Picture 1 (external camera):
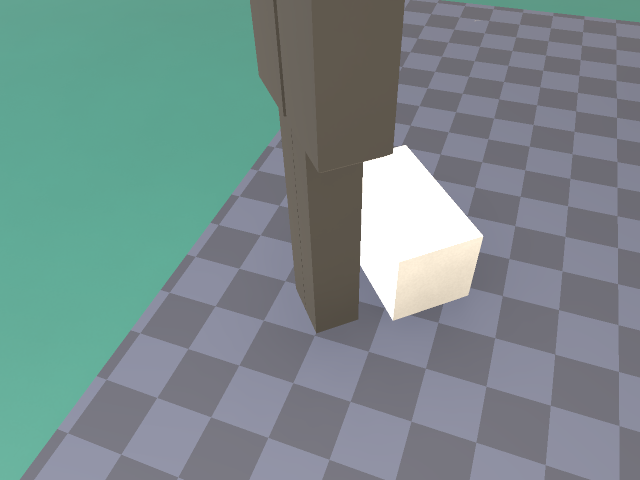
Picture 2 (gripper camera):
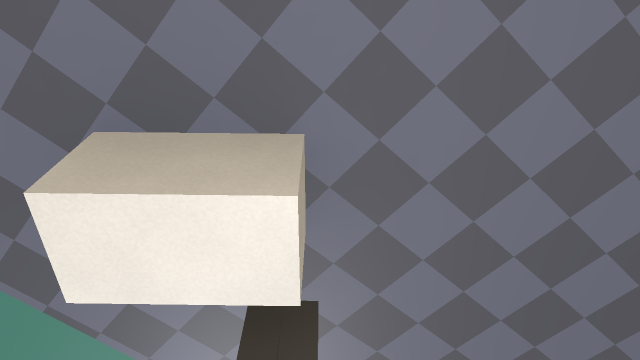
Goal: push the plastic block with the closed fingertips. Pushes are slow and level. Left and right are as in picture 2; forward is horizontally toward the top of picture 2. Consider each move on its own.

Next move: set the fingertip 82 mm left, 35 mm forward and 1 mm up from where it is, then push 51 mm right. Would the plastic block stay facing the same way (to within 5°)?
Yes.

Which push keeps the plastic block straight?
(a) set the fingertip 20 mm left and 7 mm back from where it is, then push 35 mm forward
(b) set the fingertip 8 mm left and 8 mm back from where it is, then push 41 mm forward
(a)

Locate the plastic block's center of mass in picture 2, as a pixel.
(191, 214)

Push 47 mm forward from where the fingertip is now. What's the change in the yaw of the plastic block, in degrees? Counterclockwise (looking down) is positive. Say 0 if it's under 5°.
53

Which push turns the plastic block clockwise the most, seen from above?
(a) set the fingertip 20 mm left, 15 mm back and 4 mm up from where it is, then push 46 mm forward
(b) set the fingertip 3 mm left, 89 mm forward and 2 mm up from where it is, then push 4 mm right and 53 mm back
(b)

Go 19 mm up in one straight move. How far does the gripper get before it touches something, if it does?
All the way

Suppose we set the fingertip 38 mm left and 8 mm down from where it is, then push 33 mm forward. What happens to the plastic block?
It slides, and turns clockwise by about 30° (seen from above).

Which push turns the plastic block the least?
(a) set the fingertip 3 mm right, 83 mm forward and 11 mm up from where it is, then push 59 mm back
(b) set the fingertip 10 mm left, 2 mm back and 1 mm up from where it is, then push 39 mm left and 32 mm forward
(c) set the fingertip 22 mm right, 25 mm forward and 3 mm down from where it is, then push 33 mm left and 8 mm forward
(c)

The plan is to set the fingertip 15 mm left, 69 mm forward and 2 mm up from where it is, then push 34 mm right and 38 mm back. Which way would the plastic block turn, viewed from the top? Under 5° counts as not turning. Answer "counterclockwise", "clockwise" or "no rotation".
clockwise

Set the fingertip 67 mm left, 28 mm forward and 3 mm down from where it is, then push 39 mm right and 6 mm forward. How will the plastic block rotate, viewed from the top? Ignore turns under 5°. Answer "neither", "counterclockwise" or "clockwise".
neither

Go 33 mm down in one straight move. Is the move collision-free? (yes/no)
no

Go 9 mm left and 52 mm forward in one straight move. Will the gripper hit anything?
Yes.

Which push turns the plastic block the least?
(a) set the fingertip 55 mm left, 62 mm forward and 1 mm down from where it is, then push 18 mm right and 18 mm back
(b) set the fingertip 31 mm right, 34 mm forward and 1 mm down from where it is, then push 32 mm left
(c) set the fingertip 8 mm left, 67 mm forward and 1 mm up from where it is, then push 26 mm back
(b)

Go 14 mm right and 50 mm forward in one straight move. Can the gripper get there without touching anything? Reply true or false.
false
